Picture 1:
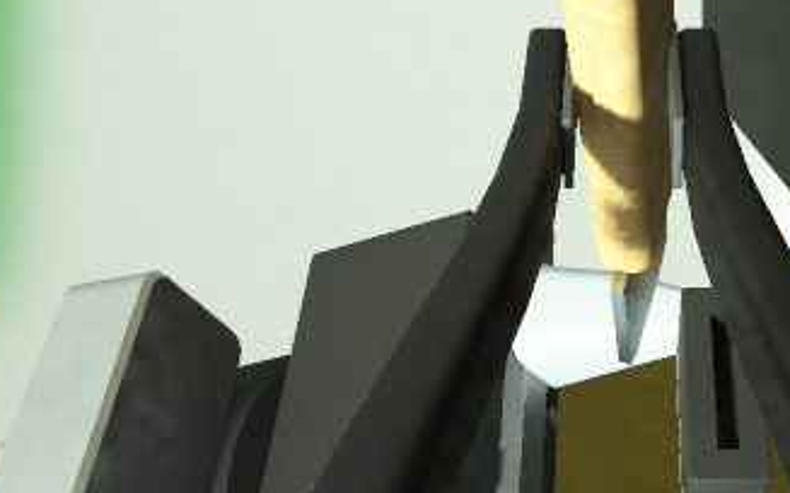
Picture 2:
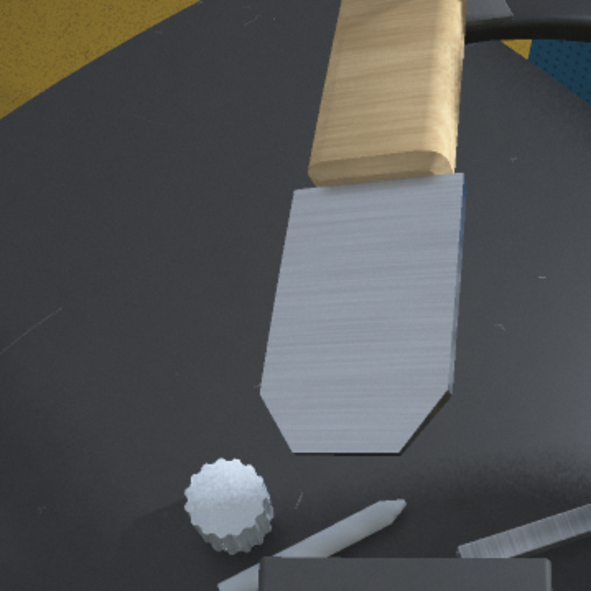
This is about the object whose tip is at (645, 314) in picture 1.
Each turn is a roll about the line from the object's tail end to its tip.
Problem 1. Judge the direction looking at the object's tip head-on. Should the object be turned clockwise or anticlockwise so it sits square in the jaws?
Clockwise
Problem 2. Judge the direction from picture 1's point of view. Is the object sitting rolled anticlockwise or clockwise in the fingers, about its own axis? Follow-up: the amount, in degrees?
Clockwise, 16 deg
